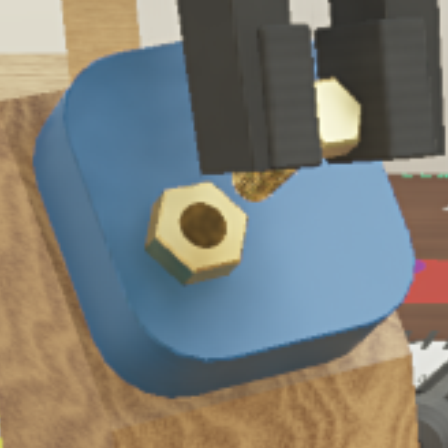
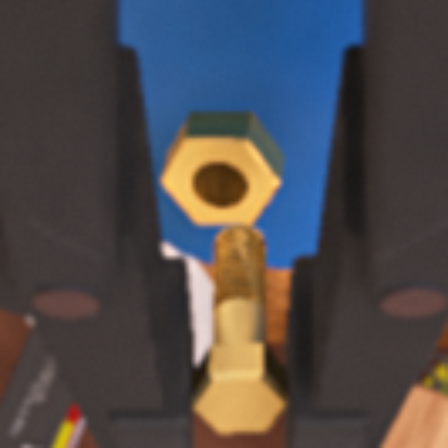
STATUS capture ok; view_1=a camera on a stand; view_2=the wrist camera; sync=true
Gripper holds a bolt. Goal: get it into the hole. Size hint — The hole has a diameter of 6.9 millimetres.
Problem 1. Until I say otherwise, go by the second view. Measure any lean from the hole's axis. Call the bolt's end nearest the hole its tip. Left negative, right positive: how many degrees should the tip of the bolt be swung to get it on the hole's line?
6°

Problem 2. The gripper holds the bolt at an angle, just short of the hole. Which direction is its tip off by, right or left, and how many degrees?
Left, 6 degrees

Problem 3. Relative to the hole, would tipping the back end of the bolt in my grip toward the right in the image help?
No

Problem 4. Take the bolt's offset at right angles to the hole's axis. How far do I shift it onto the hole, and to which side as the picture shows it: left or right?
3.4 mm to the left

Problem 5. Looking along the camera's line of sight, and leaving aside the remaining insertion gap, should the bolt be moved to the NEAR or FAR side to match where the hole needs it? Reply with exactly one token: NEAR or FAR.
FAR

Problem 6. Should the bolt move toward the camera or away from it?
away
